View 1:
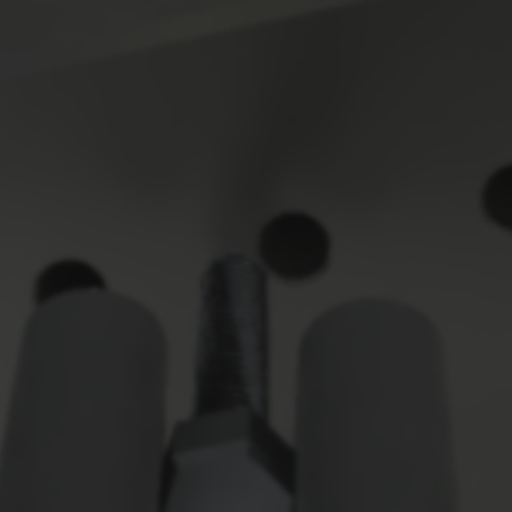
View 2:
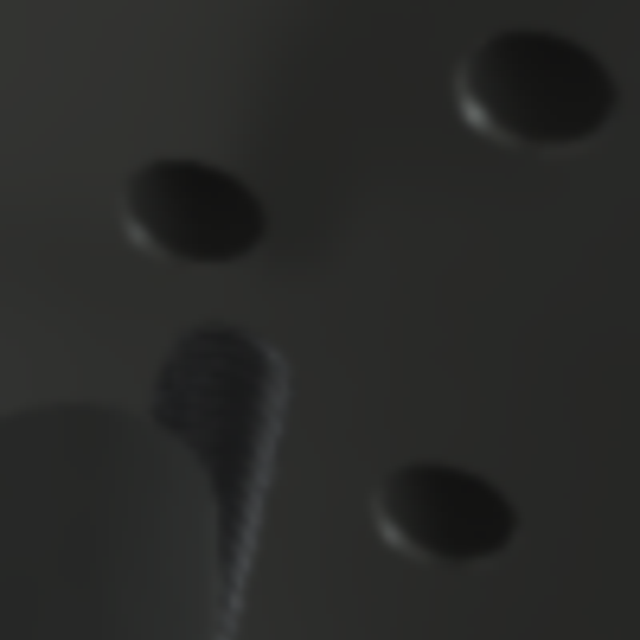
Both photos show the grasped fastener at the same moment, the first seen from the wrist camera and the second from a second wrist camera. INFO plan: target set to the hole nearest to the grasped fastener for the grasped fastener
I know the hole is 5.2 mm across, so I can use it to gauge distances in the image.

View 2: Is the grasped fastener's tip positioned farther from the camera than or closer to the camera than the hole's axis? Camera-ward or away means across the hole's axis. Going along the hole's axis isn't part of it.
farther

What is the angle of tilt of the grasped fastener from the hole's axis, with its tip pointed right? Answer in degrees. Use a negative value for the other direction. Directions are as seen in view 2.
-1

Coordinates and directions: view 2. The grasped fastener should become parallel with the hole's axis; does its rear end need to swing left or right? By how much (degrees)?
1° left
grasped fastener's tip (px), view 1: (235, 281)
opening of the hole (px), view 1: (294, 247)
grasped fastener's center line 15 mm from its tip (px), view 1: (229, 422)
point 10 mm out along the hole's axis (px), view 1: (293, 327)
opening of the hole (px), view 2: (193, 217)
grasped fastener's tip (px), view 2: (229, 370)
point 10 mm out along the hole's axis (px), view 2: (123, 439)
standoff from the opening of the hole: 3.4 mm
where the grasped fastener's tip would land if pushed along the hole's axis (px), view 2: (250, 296)
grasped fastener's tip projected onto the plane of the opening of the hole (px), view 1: (237, 255)

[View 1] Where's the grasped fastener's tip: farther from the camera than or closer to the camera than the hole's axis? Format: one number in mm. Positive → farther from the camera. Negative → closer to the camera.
0.8
